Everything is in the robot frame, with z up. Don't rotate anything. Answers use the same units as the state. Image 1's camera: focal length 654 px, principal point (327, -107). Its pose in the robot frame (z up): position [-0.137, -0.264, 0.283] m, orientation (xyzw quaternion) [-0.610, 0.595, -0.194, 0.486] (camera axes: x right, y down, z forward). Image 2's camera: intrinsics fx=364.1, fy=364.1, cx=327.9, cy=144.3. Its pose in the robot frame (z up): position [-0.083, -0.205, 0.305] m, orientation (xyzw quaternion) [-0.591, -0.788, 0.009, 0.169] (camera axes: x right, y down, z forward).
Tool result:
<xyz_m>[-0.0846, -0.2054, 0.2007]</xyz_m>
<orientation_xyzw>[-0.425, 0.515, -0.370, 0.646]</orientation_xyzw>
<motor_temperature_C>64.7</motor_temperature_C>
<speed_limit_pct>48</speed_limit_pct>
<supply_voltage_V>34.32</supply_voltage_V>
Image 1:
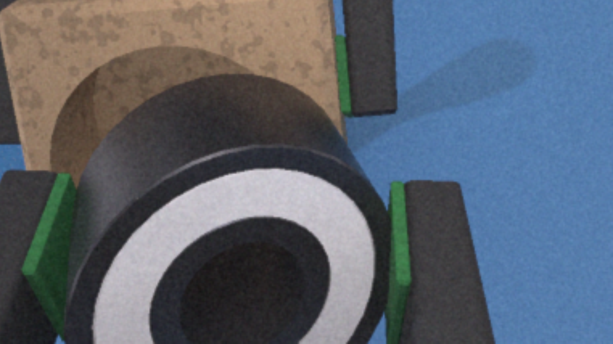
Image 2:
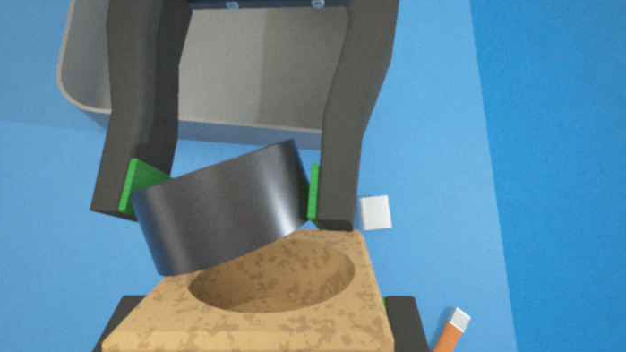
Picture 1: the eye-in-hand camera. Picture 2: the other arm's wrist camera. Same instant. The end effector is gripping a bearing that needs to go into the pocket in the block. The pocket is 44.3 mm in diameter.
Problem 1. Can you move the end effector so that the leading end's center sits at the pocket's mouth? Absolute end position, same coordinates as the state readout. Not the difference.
[-0.0785, -0.1949, 0.2016]
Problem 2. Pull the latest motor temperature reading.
64.7 C
